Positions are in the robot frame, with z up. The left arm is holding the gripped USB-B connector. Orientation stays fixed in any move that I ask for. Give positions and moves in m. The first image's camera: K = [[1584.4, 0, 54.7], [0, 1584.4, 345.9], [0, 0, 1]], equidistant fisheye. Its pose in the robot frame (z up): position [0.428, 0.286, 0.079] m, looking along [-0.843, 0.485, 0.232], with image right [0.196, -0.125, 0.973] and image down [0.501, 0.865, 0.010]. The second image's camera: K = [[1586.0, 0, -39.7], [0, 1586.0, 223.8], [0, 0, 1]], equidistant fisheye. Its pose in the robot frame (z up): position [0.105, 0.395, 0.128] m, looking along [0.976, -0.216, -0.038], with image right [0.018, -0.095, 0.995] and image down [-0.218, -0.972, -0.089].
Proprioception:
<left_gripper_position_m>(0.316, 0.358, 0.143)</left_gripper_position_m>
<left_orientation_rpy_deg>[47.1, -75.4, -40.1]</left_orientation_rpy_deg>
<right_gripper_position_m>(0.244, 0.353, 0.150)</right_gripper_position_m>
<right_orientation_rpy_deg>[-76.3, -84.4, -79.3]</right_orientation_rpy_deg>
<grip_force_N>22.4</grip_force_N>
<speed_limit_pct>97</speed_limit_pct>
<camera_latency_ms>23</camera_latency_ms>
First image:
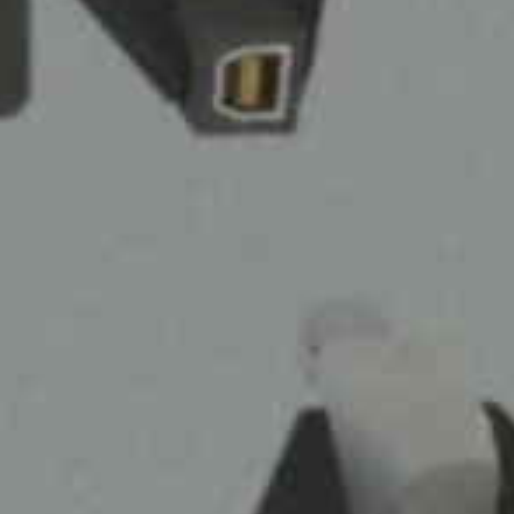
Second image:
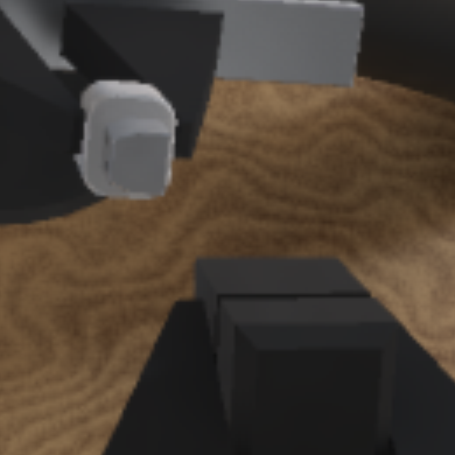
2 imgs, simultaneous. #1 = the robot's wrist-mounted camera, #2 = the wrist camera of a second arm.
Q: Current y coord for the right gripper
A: 0.353 m

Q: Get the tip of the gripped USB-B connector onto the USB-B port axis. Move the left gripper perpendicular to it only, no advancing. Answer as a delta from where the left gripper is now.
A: (0.000, -0.007, 0.006)
